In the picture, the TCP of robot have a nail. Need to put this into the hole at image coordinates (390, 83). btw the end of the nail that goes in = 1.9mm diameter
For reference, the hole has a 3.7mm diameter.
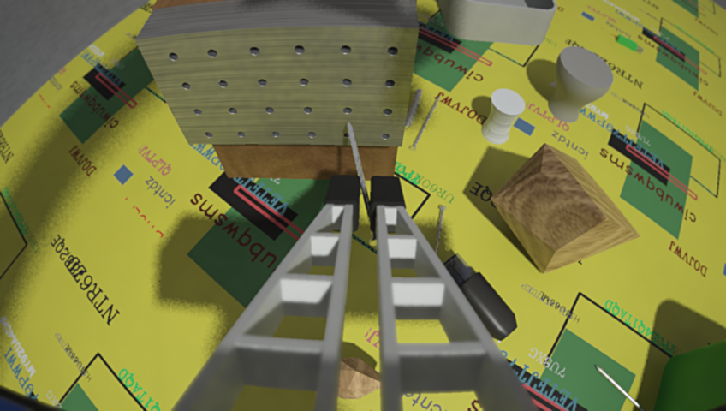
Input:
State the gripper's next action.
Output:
Swing the nail's tail end 12° left and 2° to the far side, pivoting on its tip. Shift the nail 15 mm right and 15 mm to the near side. Then push it straight in.
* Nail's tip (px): (348,122)
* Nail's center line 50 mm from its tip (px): (374,235)
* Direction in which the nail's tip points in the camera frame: [-0.19, -0.85, 0.50]
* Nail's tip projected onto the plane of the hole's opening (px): (349,109)
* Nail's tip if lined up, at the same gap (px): (390,96)
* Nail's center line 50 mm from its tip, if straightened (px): (341,240)
